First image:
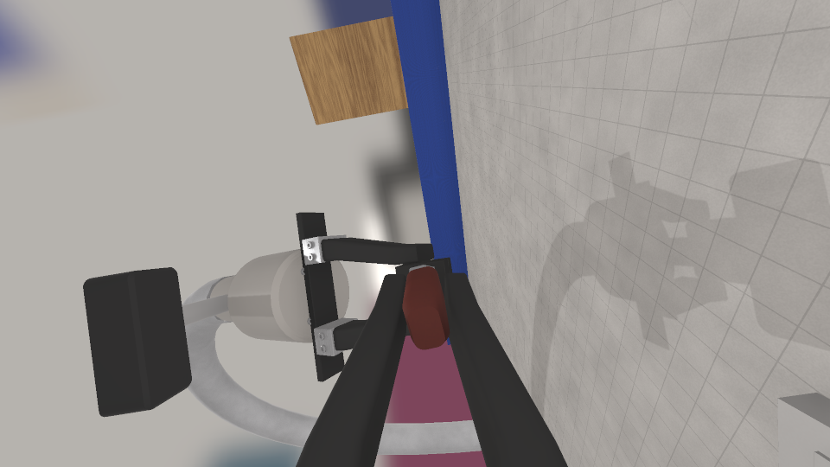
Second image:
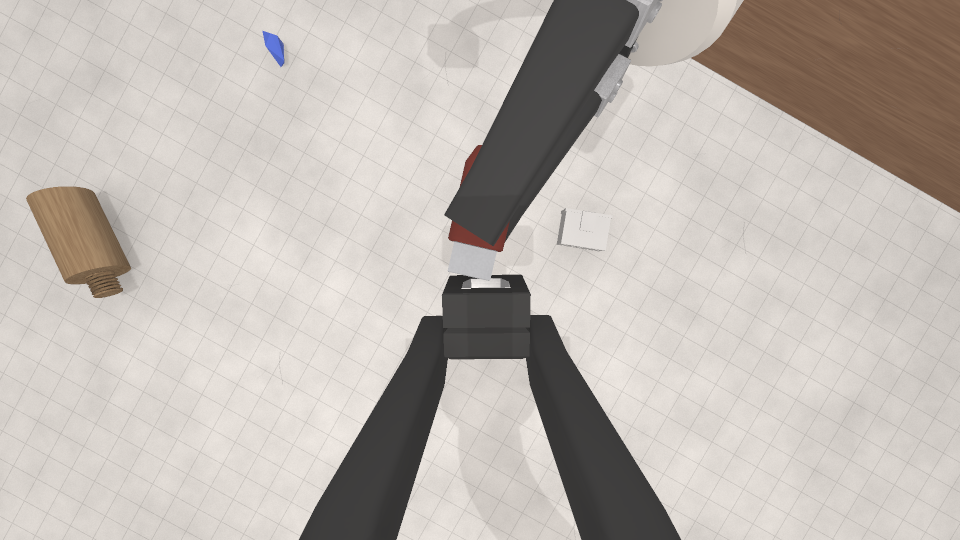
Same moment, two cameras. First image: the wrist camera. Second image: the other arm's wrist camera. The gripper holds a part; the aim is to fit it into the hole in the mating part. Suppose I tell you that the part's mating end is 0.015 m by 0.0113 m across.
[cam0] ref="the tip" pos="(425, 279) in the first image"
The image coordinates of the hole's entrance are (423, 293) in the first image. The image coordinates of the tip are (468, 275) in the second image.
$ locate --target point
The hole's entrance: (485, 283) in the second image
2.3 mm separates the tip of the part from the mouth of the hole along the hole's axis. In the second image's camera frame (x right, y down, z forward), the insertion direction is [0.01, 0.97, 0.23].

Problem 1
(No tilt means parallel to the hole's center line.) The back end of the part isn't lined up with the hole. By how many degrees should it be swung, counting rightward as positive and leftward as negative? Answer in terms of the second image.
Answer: -14°
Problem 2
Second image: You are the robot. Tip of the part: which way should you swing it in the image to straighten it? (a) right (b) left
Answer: a
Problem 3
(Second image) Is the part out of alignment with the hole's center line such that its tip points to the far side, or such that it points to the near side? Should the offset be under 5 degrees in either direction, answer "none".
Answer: Near side
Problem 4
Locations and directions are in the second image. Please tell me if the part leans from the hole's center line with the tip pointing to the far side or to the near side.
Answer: Near side
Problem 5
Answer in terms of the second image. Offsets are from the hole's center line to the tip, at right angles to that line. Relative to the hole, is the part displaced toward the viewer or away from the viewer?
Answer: Away from the viewer
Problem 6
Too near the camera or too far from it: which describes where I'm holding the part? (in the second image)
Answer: Too far from it.
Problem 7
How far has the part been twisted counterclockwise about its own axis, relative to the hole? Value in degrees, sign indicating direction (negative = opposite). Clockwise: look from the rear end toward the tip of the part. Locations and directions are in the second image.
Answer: +4
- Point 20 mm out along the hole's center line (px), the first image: (412, 302)
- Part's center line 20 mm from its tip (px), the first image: (425, 297)
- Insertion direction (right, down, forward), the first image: [0.25, 0.01, 0.97]
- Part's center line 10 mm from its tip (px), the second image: (474, 248)
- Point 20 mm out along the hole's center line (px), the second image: (485, 226)
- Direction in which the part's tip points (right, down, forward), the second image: [-0.23, 0.97, 0.04]
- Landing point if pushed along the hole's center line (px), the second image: (468, 281)
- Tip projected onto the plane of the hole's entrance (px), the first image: (426, 279)
